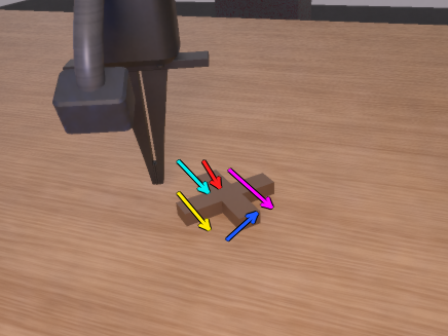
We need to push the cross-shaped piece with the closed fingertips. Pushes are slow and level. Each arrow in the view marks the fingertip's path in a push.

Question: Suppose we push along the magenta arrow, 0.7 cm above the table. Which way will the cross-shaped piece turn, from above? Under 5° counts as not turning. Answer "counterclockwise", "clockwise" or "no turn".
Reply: clockwise
